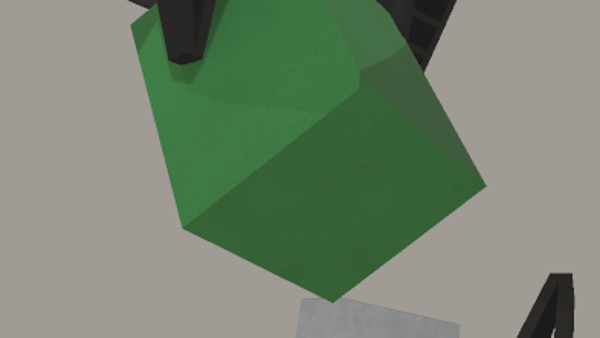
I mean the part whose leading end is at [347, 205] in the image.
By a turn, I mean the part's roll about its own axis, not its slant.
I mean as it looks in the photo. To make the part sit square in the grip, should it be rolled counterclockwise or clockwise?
counterclockwise
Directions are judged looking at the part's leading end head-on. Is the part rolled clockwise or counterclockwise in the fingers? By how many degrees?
14.8° clockwise
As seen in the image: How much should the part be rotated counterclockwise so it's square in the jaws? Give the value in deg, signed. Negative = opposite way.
14.8
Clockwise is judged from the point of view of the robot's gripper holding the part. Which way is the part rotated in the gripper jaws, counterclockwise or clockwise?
counterclockwise
